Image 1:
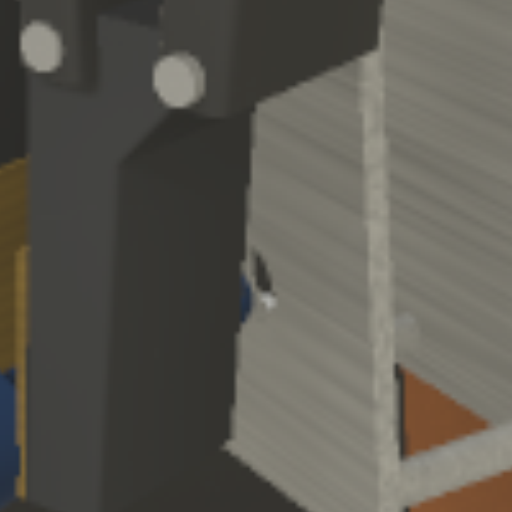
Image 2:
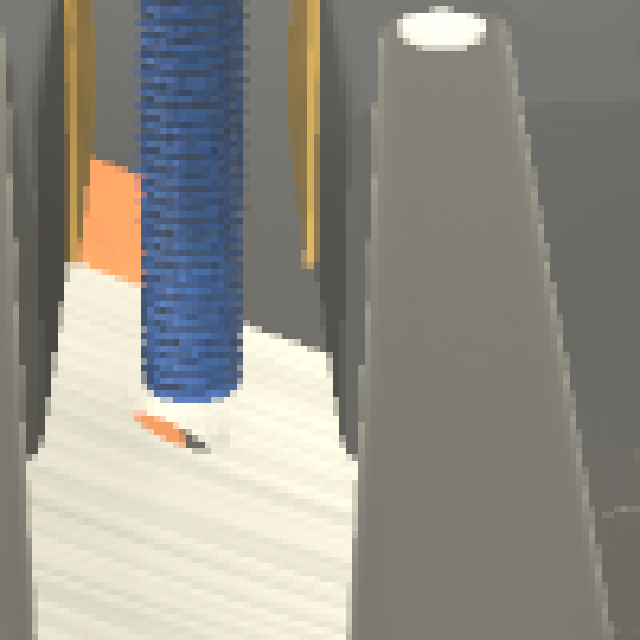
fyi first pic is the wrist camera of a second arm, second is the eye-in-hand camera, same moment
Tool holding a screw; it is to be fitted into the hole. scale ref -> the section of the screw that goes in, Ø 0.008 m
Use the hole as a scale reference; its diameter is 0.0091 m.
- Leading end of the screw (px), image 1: [226, 292]
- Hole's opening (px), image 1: [252, 283]
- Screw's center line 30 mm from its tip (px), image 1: [45, 393]
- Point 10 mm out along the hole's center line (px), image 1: [172, 306]
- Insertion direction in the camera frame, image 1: [0.81, -0.15, 0.57]
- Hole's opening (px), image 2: [178, 419]
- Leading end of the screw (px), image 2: [191, 381]
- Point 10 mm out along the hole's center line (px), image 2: [231, 316]
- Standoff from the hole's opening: 3.6 mm
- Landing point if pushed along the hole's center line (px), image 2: [172, 417]
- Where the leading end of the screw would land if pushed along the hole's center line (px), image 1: [254, 284]
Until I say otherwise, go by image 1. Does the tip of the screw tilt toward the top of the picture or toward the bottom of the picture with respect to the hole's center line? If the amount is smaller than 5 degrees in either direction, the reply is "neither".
Up
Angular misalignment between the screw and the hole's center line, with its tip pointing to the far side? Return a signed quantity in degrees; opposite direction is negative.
+23
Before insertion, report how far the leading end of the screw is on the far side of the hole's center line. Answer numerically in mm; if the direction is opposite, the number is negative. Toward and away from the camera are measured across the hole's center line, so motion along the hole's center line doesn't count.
-0.4
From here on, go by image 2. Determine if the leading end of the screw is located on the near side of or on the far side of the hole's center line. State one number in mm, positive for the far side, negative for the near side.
-0.1
